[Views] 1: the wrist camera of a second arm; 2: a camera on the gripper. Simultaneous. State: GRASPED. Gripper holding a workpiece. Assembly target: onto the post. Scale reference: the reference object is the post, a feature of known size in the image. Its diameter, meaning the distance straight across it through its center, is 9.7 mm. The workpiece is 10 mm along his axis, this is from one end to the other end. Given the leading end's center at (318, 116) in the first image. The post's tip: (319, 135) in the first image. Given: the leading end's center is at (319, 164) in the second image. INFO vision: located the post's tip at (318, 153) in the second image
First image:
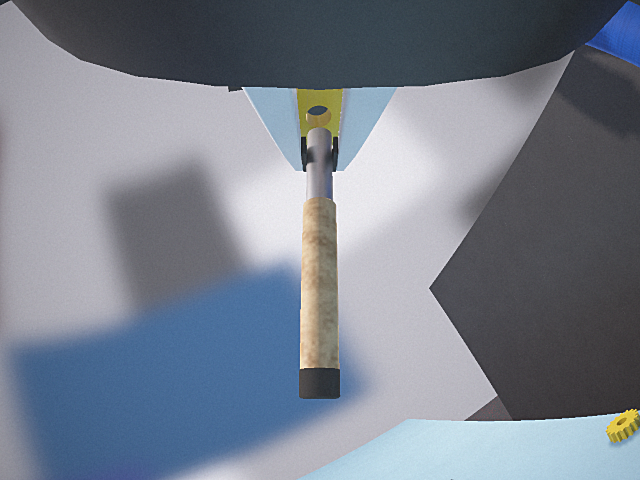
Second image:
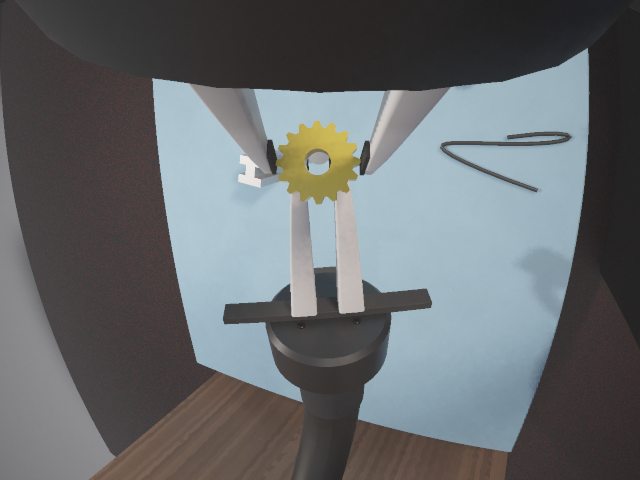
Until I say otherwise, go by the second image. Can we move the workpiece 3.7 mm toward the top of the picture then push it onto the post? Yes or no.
No. Tilt the workpiece's tail end 6° right and 15° toward the bottom of the picture, pivoting on its leading end. Then make that move, and push it straight on.
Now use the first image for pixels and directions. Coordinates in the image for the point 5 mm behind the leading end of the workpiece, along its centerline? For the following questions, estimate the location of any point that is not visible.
(317, 110)
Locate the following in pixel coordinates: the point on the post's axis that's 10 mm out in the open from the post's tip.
(319, 117)
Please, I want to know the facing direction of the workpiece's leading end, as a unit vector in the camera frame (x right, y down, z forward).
[0.08, 0.77, -0.64]
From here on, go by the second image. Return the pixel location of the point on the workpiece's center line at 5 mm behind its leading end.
(318, 163)
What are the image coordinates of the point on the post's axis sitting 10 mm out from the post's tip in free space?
(319, 156)
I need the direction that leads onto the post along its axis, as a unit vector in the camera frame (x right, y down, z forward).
[-0.04, -0.36, 0.93]
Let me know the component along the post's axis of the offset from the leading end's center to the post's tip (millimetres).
7.1 mm
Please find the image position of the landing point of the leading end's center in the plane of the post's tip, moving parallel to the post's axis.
(318, 162)
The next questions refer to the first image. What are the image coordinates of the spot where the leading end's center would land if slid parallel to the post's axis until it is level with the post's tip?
(318, 129)
